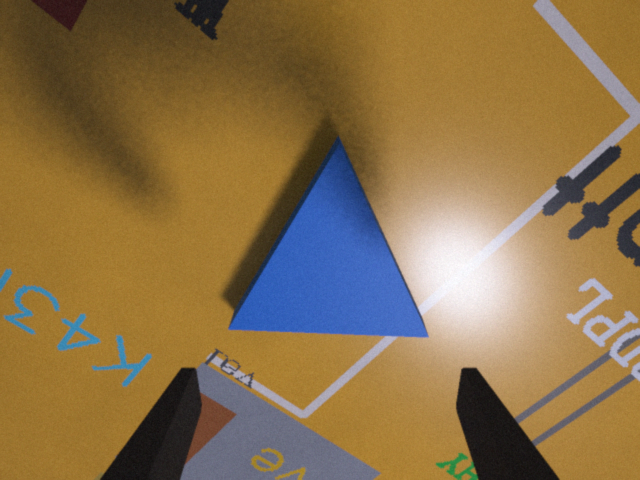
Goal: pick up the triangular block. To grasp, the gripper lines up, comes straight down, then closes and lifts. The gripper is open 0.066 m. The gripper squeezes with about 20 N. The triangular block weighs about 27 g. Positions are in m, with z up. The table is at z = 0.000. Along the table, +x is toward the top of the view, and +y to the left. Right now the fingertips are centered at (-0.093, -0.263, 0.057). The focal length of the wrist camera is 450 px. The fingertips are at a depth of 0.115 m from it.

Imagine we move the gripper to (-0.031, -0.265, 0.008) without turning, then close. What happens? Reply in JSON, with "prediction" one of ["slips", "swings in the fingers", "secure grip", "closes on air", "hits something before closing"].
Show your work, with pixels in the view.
Open fingertips: (225, 108) and (448, 106)
Their height above the table: 0.008 m
Way in: clear.
Between the pads: nothing. They close 0.003 m to the side of it.
Answer: {"prediction": "closes on air"}
